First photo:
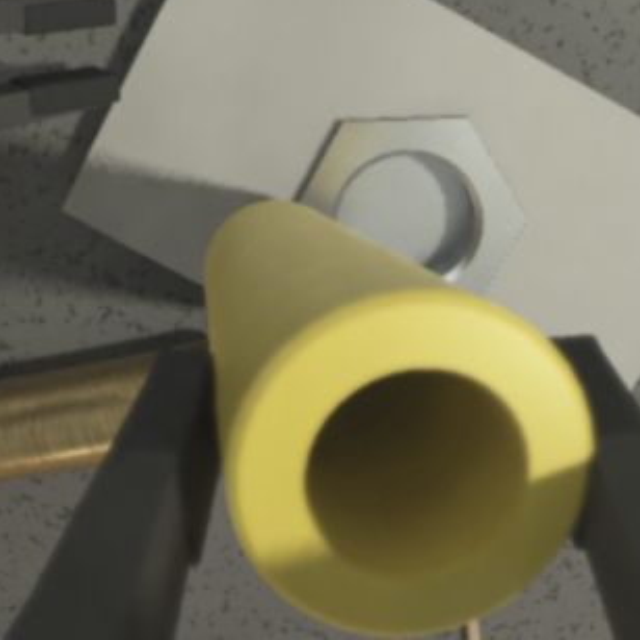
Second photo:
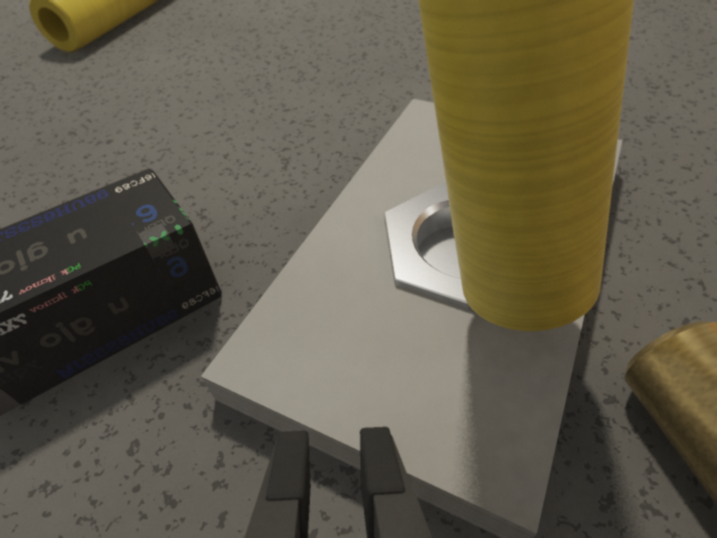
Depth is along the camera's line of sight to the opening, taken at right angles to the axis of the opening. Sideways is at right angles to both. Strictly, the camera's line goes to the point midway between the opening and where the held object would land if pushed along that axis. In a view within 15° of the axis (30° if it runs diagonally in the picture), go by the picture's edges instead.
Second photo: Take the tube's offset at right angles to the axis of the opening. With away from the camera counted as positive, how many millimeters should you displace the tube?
24.7 mm

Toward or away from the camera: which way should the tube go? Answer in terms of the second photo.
Away from the camera

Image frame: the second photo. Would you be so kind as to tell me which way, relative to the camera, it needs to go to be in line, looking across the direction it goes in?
Away from the camera

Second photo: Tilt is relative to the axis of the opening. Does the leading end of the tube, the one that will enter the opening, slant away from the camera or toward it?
toward

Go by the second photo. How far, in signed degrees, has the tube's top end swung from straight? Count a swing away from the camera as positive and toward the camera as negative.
+2.3°

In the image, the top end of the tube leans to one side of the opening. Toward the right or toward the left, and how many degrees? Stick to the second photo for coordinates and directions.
Toward the left, 13.1°

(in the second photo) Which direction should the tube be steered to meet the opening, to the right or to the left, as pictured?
It should be steered to the left.
